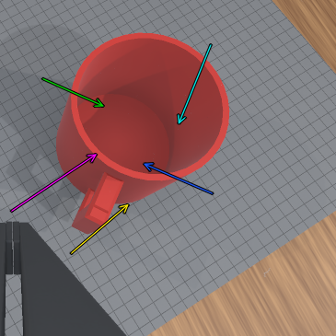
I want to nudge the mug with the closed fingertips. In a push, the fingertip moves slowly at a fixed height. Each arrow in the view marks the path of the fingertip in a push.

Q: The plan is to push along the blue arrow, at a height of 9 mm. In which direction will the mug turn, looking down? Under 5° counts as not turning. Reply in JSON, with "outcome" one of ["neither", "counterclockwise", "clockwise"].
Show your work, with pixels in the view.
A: The push goes from (212, 193) to (144, 164).
In the view, it goes mostly left.
The center of mass is at (123, 138). Projected to the push's height, it's at (113, 149).
The push's line passes through the center of mass.
Pushing left, through the center of mass, slides it with almost no turn.
Answer: {"outcome": "neither"}
